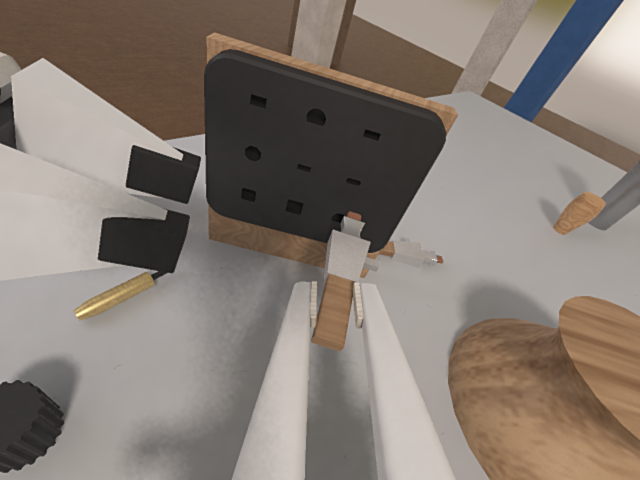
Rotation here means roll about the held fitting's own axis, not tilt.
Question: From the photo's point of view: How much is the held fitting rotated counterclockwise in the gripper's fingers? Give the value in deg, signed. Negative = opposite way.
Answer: -12

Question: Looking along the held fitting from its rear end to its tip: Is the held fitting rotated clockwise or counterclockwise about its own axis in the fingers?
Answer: clockwise
